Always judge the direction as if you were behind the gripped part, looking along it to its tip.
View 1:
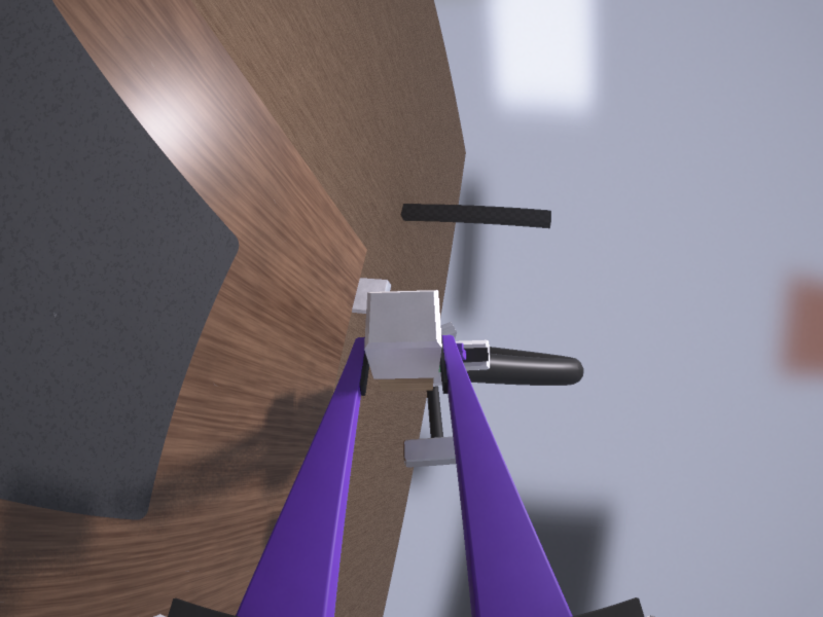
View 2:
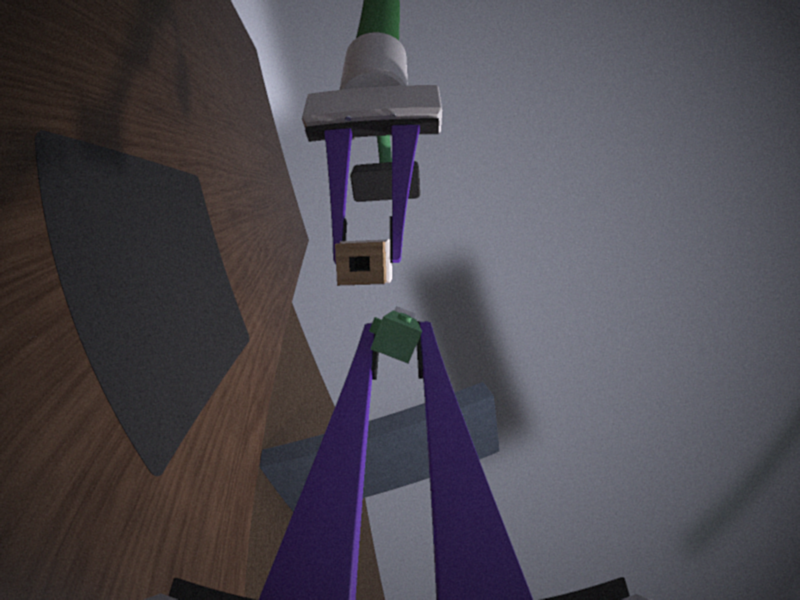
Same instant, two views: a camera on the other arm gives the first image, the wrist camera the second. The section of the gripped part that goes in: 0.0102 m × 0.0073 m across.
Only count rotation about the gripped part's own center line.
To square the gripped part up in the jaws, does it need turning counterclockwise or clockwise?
counterclockwise
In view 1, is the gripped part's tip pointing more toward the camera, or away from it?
toward
